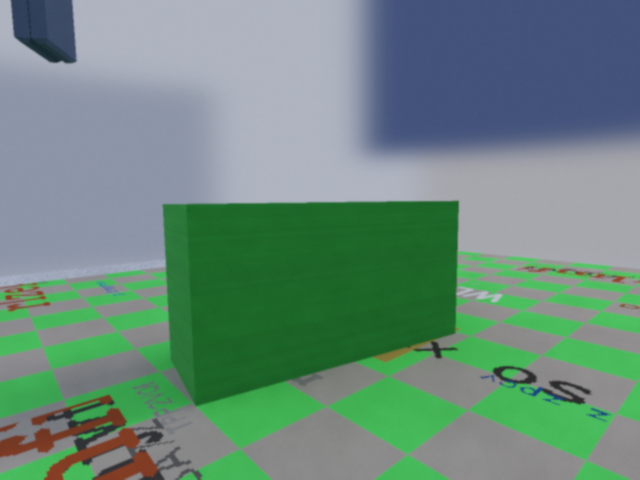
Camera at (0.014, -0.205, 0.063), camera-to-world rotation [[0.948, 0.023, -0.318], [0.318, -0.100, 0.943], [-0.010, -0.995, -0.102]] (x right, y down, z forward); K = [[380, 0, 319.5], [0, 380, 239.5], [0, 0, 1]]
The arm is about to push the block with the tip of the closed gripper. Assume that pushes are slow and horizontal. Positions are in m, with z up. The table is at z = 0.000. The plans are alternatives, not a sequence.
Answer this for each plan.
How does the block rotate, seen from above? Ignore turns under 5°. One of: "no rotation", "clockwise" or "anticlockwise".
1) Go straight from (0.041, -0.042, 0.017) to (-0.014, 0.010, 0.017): anticlockwise
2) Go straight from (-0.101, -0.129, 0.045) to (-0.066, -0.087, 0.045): no rotation
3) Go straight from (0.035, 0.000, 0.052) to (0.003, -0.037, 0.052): clockwise
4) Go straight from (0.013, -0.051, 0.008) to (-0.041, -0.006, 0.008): anticlockwise
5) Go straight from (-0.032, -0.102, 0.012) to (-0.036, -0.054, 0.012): clockwise
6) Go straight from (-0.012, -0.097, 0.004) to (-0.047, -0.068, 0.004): clockwise
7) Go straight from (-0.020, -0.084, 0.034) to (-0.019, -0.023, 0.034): anticlockwise
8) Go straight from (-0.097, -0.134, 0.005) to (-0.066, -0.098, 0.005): no rotation
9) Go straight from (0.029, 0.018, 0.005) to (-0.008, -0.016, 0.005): no rotation
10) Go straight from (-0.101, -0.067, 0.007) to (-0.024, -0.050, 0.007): anticlockwise
